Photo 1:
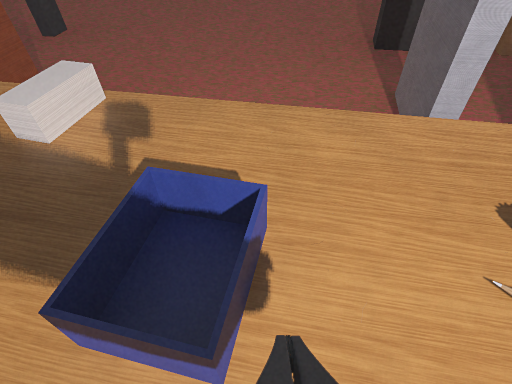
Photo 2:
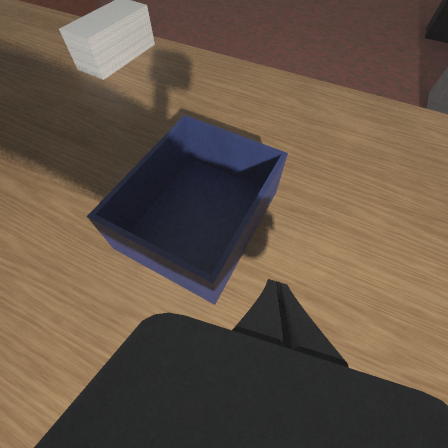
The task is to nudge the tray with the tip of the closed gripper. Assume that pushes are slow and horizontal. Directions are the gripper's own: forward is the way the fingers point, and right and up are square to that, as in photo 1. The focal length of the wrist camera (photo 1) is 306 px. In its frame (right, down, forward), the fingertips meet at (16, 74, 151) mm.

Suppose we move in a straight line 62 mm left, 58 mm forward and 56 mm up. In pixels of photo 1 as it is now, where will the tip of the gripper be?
(193, 214)

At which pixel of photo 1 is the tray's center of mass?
(181, 264)

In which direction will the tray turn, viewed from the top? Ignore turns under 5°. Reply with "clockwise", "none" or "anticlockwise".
anticlockwise
